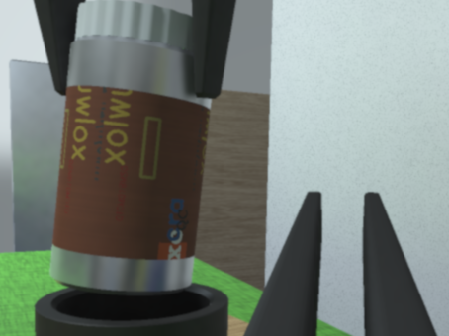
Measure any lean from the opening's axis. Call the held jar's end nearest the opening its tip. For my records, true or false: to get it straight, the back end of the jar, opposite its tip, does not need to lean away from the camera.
True

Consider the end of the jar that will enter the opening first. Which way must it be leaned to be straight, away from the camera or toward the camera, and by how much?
Away from the camera, 2°

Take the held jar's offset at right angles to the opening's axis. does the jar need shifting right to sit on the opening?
yes

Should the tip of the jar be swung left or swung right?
It should be swung right.

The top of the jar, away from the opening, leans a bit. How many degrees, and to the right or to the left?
5° to the right

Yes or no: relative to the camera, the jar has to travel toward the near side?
Yes

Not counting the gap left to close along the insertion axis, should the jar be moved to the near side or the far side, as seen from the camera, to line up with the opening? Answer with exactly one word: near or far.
near

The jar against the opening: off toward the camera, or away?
away
